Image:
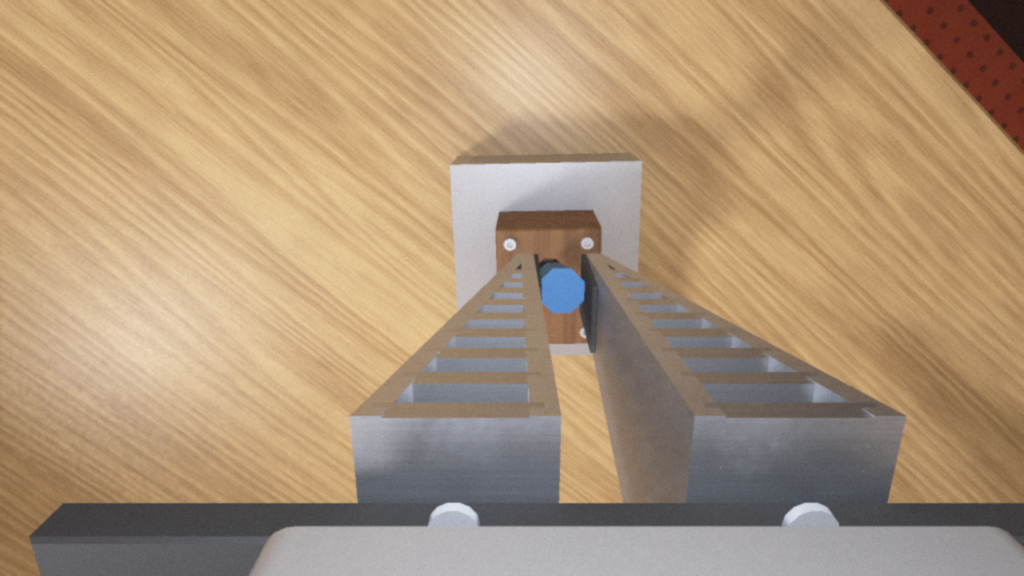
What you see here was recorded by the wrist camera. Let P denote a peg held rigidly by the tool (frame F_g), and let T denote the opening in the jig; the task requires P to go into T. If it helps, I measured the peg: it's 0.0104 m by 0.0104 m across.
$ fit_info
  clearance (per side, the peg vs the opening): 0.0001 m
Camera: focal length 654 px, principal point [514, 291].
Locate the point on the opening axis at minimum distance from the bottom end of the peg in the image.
[550, 278]
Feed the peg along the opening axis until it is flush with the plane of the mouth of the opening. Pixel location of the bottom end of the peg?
[551, 270]
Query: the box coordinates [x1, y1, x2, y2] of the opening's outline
[535, 258, 563, 285]
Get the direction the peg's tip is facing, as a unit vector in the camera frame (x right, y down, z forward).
[0.03, -0.06, 1.00]
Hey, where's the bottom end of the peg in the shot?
[552, 276]
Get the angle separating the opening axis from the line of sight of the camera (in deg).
16.6°
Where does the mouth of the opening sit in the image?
[549, 271]
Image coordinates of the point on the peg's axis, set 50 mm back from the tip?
[556, 282]
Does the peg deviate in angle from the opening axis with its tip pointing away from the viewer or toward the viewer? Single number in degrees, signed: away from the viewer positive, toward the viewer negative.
14.8
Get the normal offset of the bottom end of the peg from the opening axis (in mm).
1.1 mm
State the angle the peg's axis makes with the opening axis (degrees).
14.8°
